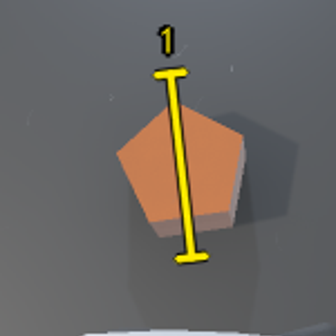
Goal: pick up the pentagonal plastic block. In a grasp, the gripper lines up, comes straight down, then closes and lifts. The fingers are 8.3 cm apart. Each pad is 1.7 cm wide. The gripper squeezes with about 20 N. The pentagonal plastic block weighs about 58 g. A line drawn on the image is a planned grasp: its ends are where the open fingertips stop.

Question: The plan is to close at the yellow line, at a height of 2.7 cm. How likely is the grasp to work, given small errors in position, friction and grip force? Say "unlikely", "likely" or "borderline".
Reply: likely
